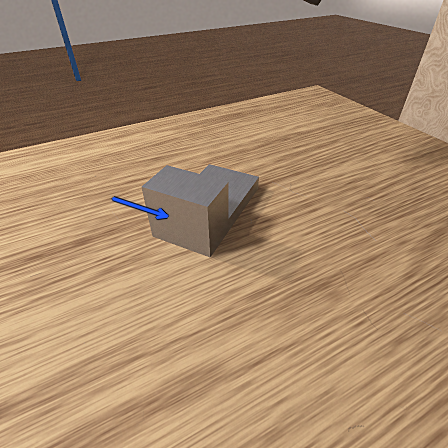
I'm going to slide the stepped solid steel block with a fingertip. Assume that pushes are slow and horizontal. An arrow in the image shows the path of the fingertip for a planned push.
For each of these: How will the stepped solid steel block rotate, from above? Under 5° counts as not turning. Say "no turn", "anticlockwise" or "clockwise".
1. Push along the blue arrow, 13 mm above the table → anticlockwise
